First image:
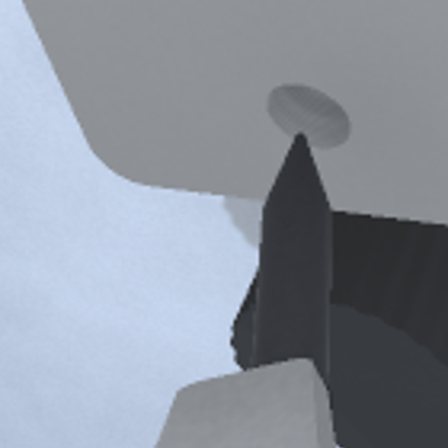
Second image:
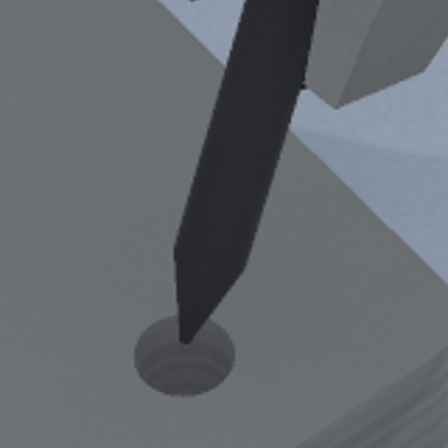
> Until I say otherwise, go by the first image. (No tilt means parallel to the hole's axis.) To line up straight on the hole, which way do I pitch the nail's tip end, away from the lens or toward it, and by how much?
Toward the lens, 12°

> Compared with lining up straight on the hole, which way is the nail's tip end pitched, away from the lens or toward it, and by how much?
Away from the lens, 12°

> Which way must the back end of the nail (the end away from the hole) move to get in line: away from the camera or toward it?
Away from the camera

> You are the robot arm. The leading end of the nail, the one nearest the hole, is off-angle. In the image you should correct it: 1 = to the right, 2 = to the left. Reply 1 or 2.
1
